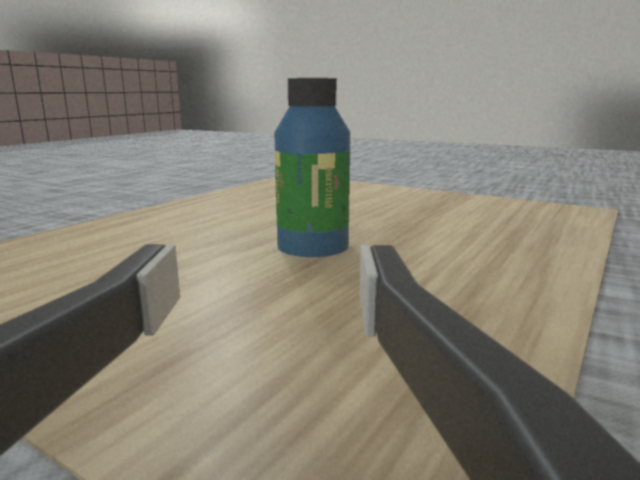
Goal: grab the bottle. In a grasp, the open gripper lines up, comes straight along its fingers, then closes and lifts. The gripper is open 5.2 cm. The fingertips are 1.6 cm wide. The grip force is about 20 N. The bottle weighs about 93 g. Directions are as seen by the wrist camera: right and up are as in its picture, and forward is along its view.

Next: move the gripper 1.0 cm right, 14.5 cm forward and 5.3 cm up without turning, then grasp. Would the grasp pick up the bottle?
Yes.
